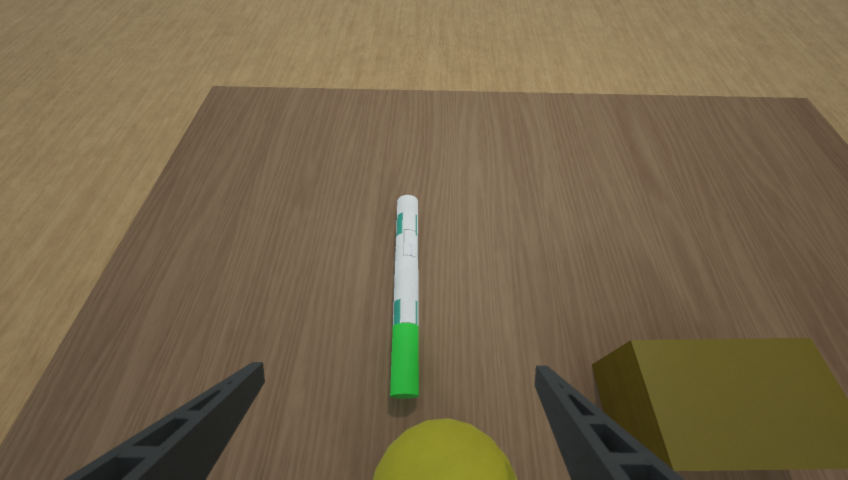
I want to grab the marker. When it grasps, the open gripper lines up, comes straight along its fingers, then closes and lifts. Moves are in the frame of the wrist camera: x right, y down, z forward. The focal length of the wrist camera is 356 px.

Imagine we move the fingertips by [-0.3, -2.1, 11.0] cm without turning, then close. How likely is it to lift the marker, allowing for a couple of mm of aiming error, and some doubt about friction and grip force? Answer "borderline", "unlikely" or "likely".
likely

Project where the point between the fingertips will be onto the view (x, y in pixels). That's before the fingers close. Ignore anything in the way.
[405, 281]

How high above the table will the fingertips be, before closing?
0.6 cm

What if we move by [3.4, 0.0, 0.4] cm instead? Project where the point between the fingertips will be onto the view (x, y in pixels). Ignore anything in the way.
[489, 370]

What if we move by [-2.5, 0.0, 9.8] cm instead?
[371, 316]

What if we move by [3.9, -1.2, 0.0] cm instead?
[505, 340]

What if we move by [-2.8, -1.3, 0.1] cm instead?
[323, 337]
